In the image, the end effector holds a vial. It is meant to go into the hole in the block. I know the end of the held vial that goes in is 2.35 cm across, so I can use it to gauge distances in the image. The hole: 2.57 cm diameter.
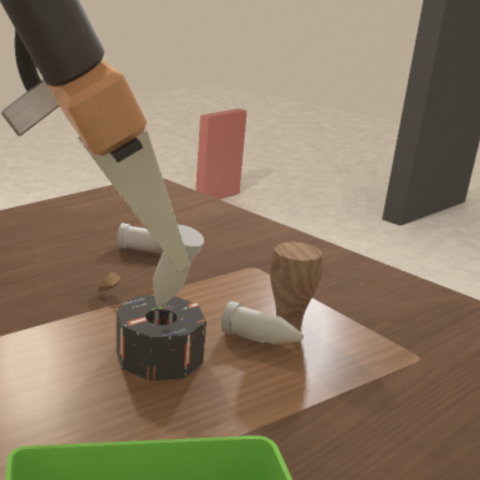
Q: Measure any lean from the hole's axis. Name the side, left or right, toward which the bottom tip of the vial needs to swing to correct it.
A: right
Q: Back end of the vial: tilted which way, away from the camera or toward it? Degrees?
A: Toward the camera, 8°
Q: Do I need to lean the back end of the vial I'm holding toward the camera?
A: No.
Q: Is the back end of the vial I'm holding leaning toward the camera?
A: Yes.
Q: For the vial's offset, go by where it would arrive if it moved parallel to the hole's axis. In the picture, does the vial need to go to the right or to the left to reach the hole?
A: It needs to go to the right.
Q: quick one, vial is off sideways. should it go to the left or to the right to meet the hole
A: to the right
